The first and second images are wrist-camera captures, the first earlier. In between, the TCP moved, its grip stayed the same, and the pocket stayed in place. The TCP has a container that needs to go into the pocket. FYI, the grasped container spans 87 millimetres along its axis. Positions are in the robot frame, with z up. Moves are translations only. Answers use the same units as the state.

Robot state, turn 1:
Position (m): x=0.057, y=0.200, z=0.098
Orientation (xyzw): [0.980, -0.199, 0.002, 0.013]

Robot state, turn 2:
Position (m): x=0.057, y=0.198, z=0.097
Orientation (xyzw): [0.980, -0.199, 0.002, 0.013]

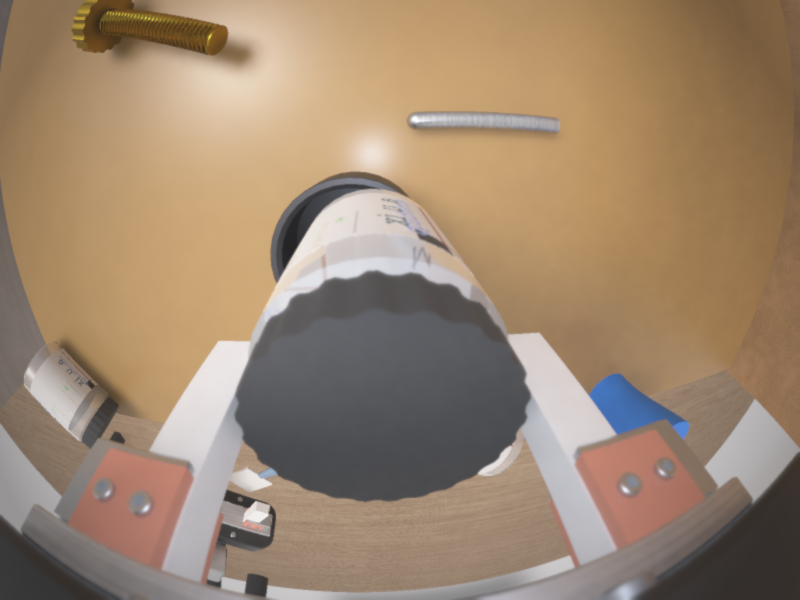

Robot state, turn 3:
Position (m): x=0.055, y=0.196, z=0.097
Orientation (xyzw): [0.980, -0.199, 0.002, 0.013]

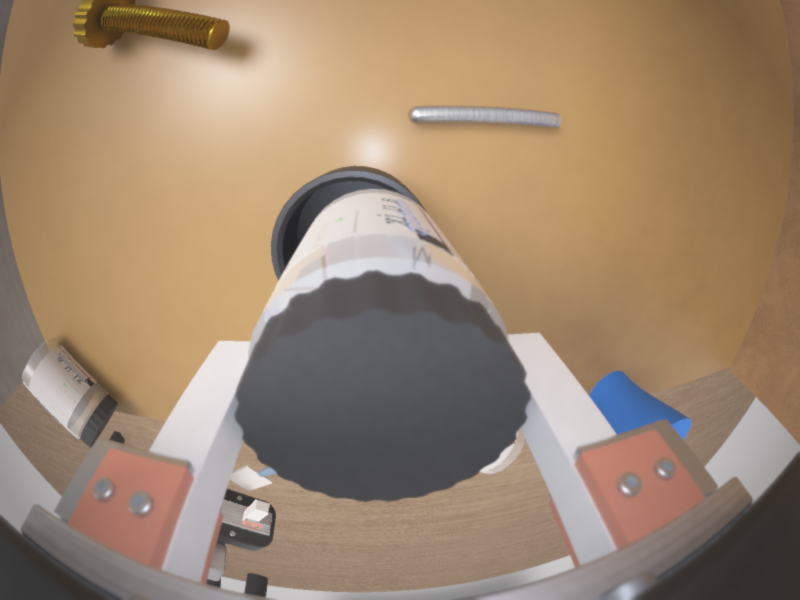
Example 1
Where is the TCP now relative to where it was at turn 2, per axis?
x=-0.002, y=-0.002, z=0.000
